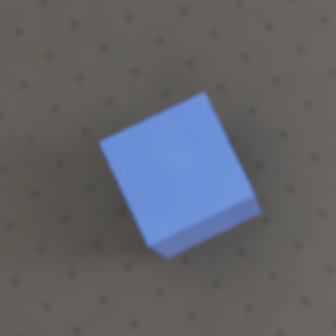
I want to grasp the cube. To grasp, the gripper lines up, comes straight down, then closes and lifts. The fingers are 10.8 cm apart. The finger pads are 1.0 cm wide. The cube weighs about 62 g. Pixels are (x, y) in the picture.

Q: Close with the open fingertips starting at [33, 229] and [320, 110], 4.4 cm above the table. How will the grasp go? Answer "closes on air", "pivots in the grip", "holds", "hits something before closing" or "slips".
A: closes on air
